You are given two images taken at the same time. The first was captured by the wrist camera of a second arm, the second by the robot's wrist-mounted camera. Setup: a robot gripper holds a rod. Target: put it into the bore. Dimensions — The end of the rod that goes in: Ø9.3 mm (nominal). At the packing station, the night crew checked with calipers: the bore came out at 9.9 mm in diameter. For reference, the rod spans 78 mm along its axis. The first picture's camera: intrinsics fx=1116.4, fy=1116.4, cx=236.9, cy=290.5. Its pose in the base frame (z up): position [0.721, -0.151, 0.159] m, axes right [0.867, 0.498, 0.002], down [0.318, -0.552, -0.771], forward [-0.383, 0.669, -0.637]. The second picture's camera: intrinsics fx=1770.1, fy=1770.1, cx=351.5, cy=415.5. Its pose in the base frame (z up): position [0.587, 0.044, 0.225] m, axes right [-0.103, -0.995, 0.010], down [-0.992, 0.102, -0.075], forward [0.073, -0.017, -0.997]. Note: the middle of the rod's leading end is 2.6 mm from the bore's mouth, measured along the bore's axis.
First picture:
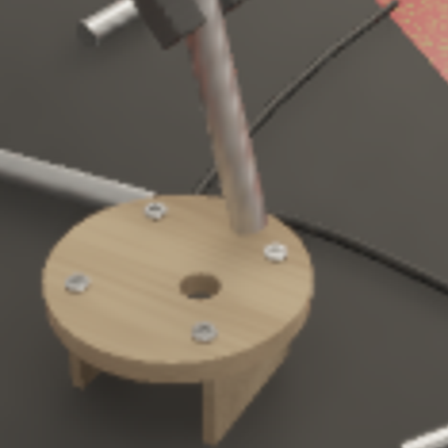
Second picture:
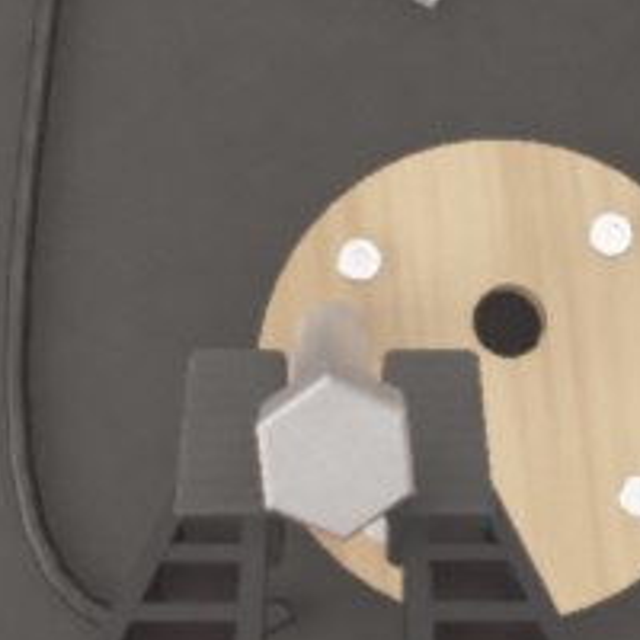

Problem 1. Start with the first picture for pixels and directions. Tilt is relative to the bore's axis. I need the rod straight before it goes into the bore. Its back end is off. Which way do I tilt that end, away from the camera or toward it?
Toward the camera.
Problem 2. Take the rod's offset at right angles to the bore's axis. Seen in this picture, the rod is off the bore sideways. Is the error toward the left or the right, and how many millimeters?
Toward the right, 11.9 mm
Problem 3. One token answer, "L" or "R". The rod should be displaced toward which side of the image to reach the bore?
L
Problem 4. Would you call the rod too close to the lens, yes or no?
No
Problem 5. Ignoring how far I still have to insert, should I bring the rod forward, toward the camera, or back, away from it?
I should bring it forward.
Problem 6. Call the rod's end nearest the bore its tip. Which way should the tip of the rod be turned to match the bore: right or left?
Left
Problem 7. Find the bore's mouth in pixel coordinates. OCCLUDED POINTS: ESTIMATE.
(200, 286)
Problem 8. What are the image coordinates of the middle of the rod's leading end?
(249, 225)
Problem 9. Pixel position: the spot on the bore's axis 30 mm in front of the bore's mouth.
(197, 177)
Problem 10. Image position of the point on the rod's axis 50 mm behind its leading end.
(204, 29)
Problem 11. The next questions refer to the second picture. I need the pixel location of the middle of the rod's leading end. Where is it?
(332, 336)
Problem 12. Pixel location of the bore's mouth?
(509, 321)
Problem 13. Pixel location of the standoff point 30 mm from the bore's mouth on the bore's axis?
(535, 287)
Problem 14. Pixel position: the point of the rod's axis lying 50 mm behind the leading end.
(334, 404)
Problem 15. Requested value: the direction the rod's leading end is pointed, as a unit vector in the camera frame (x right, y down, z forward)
[-0.02, -0.18, 0.98]
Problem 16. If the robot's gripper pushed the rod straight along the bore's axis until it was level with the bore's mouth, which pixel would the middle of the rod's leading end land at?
(332, 338)
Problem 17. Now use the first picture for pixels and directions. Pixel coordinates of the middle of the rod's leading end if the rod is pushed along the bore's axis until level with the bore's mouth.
(249, 234)
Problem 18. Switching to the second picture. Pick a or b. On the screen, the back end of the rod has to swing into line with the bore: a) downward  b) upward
b
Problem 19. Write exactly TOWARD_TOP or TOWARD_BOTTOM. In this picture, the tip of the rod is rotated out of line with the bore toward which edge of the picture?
TOWARD_TOP
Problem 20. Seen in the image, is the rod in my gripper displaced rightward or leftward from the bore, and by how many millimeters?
Leftward, 23.1 mm
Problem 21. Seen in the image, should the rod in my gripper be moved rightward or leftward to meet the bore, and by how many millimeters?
Rightward, 23.1 mm
